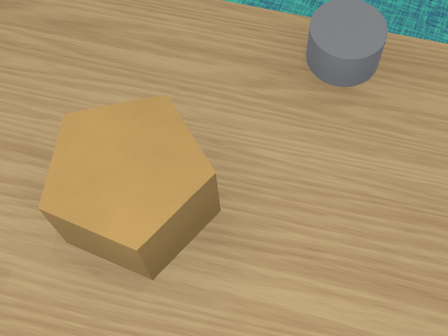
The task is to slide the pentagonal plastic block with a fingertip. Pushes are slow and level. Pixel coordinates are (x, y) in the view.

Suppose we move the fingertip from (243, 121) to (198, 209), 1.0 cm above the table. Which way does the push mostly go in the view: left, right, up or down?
down

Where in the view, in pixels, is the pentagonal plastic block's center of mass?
(133, 185)

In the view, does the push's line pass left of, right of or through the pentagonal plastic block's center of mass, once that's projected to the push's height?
Right of it

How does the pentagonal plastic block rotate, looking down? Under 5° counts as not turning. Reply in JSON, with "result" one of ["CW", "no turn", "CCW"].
{"result": "CW"}
